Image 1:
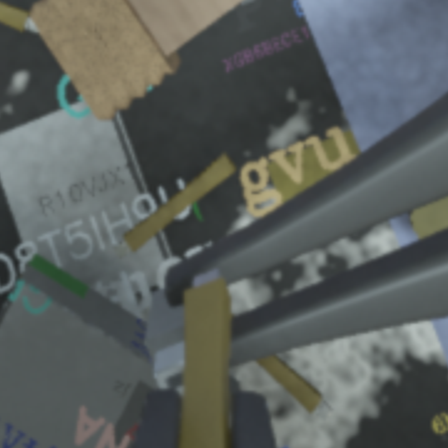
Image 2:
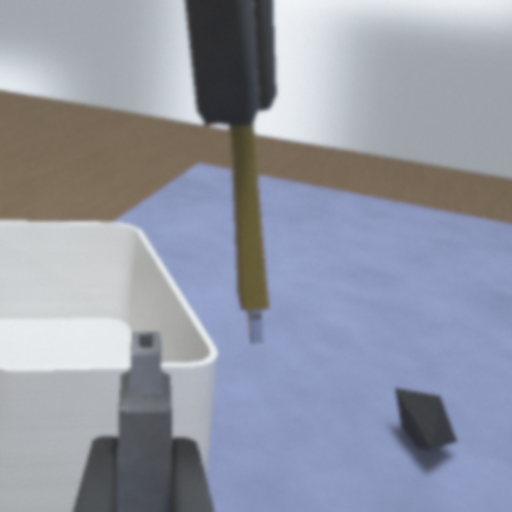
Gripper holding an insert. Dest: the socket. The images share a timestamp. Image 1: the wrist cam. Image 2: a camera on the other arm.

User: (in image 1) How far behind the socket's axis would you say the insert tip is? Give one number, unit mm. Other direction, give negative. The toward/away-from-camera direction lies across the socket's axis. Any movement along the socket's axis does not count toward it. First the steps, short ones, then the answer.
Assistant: Image 1: tip at (208, 278), socket at (179, 379)
Image 2: tip at (255, 336), socket at (145, 340)
Let g be the gap along the axis, d the offset away from image 1's camera, and s the offset to the right in image 1
s ≈ 2.9 mm
In image 1 it looks -12.4 mm out along the axis: 0.49 g + 0.87 d - 0.01 s = -12.4
In image 2 it looks 0.7 mm out along the axis: 0.9 g + 0.19 d - 0.38 s = 0.7
Solving: g = 5.7 mm, d = -17.4 mm
Answer: -17.4
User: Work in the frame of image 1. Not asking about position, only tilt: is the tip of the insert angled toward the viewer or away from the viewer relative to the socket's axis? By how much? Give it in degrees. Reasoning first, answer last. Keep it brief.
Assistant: Tip at (208, 278)
30 mm back along its center line: (205, 424)
If it were straight, that would be at (200, 405)
The difference has a component of 18.1 px away from the viewer
At about 9.34 px/mm, that's 18.1 / 9.34 = 1.9 mm
Its back end leans asin(1.9 / 30) = 4° that way, so its tip points toward the viewer
Answer: toward, 4°
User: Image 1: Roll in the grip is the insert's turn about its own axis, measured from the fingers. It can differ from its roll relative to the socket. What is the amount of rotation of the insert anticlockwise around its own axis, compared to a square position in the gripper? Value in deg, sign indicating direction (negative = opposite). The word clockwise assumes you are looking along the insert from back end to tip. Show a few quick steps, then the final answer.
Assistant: Across its tip, its midline runs from (195, 283) to (220, 273)
Square in the fingers, that would run from (194, 278) to (221, 278)
So it's rolled about 22° anticlockwise
Answer: 22
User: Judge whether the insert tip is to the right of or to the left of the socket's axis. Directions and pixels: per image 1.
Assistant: right
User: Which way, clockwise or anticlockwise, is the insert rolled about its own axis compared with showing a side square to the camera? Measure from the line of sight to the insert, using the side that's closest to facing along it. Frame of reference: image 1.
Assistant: anticlockwise
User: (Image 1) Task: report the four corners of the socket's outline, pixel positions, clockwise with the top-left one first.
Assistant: (164, 378), (190, 368), (194, 381), (168, 391)
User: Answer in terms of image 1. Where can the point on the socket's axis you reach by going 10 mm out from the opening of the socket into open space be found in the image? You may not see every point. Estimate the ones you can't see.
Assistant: (175, 422)
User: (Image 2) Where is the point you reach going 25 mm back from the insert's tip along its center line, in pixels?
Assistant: (242, 142)
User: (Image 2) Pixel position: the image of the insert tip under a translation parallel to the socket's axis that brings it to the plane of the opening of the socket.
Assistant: (255, 381)
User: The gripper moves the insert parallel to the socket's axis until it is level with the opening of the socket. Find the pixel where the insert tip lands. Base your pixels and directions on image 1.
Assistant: (209, 260)
